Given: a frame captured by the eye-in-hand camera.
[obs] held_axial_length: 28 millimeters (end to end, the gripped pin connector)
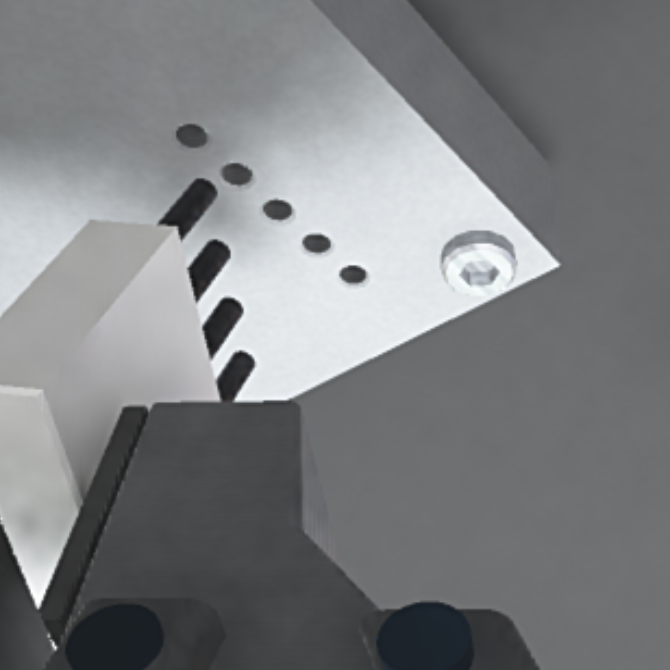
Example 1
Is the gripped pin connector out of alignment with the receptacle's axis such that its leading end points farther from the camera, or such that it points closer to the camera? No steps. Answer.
farther
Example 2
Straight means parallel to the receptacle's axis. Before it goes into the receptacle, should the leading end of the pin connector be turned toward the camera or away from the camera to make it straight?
toward
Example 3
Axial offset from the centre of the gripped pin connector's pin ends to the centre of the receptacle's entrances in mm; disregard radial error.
14.2 mm
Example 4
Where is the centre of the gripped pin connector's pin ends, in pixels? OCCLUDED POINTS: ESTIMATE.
(231, 307)
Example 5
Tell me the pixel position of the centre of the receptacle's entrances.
(277, 212)
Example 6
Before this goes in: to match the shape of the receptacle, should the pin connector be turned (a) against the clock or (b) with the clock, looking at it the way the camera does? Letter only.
a
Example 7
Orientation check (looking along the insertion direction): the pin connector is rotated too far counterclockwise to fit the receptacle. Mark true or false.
False
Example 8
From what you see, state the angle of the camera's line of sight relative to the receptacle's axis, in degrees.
45°
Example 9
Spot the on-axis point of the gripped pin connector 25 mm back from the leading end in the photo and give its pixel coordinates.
(81, 523)
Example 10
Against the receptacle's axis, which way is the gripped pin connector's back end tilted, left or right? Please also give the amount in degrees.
left, 19°
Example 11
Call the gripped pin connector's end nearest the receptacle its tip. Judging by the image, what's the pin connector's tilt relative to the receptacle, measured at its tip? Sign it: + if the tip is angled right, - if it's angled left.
19°
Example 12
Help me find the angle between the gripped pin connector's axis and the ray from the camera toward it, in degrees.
42°
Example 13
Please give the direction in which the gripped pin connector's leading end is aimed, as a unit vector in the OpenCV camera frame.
[0.17, -0.64, 0.75]
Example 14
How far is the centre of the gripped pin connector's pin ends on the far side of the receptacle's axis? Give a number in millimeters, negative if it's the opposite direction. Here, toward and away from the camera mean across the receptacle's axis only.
-3.3
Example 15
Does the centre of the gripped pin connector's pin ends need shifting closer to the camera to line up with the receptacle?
no
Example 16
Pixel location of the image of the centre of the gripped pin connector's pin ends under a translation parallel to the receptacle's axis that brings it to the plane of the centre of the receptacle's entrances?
(240, 180)
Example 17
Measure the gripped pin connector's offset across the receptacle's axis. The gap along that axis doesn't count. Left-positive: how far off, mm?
3.2 mm
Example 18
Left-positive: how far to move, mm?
-3.2 mm
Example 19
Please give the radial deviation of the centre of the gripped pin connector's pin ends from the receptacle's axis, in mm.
4.6 mm
